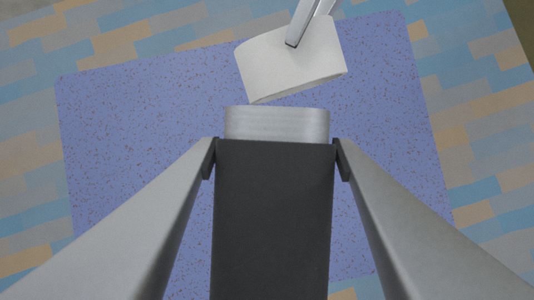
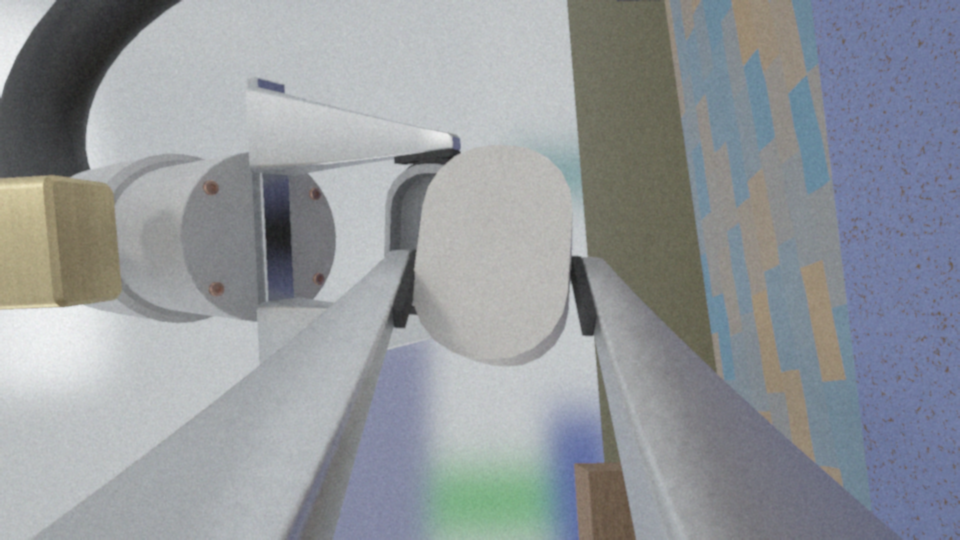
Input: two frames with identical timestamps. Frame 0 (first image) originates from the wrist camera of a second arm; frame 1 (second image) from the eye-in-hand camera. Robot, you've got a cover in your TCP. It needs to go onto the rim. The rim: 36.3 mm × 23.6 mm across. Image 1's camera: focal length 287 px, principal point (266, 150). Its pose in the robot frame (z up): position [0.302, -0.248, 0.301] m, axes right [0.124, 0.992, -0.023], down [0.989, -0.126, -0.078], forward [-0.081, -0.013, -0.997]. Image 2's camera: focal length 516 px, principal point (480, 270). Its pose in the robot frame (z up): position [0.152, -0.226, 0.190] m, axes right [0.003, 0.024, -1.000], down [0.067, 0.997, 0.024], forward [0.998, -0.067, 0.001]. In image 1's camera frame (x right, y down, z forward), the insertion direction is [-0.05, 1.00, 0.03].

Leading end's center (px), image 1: (297, 89)
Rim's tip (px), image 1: (277, 110)
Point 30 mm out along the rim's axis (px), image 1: (281, 23)
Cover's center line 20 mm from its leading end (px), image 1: (283, 42)
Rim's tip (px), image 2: (430, 237)
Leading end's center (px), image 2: (506, 273)
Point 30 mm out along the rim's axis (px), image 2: (398, 244)
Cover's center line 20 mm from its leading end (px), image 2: (493, 249)
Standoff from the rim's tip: 11.1 mm
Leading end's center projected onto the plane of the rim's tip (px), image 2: (508, 268)
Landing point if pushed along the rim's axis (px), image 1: (296, 116)
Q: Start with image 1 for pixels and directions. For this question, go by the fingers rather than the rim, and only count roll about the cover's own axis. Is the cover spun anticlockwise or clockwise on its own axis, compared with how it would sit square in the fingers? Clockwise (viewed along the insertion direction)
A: Clockwise
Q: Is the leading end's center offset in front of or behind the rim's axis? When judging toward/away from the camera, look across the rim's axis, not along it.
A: Behind
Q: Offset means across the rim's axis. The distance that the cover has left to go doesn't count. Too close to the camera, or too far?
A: Too far.
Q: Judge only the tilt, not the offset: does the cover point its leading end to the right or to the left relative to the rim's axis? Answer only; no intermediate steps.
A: Right
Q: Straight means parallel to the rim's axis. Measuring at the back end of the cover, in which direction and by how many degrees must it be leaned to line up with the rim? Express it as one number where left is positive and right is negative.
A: -20°
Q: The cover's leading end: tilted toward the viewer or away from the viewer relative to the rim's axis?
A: Away
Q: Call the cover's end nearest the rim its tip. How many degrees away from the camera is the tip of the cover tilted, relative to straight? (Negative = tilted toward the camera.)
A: 5°
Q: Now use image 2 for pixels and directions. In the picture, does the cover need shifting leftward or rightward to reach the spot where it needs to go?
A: It needs shifting leftward.
